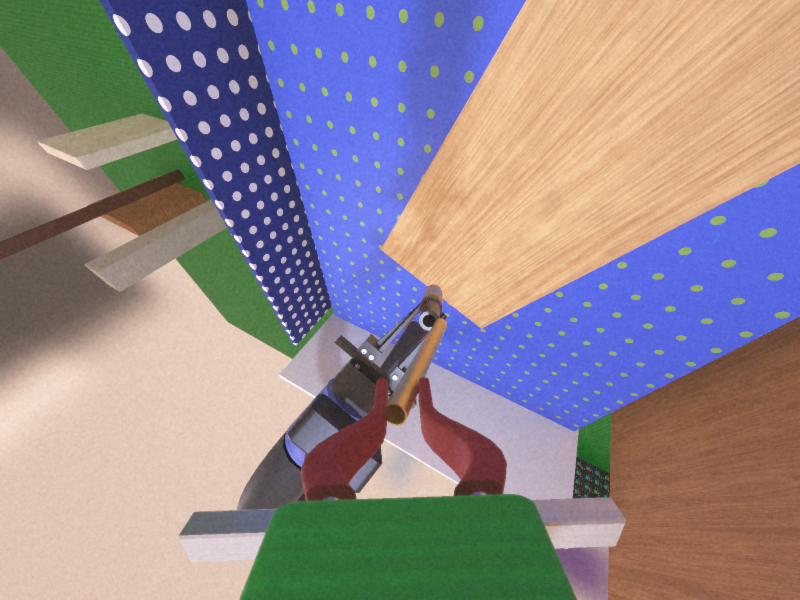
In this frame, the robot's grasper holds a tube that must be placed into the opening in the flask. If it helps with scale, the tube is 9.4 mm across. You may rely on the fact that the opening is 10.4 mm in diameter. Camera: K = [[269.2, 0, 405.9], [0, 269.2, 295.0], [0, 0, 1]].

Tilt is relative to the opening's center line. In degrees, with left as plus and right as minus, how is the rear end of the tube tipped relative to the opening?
+8.9°

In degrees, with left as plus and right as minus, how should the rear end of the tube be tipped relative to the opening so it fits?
-8.9°
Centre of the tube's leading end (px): (440, 324)
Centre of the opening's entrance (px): (429, 320)
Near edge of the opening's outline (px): (429, 314)
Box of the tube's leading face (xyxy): [434, 318, 447, 330]
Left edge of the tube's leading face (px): (434, 323)
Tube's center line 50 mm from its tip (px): (426, 351)
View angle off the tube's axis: 20.4°
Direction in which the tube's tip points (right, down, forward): [0.28, -0.21, 0.94]
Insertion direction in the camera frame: [0.13, -0.22, 0.97]
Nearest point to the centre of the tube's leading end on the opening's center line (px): (428, 323)
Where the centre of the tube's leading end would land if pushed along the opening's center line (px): (440, 321)
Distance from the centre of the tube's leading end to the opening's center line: 9.0 mm
